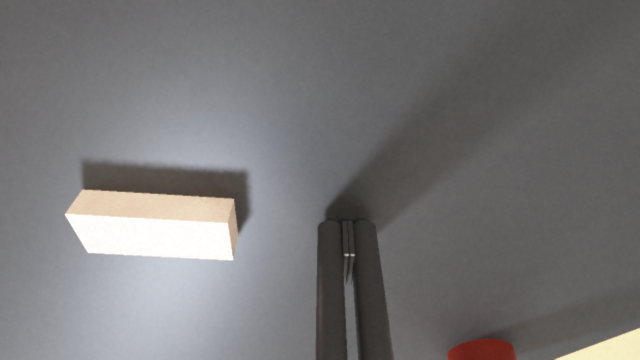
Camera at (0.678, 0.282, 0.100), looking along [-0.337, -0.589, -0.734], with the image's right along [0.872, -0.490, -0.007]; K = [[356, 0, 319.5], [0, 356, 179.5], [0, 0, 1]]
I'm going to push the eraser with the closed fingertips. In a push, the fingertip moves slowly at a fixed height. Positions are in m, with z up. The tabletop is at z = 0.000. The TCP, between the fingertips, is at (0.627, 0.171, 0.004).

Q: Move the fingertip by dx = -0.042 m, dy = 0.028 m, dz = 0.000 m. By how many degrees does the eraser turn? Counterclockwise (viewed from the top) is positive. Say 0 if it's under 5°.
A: 0

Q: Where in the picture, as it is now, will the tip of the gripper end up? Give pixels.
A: (227, 230)

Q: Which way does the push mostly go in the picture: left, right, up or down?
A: left

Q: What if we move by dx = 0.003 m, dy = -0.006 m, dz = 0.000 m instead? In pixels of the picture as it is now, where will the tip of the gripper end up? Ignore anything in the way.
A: (357, 242)

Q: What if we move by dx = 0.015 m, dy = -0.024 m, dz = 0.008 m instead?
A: (402, 270)
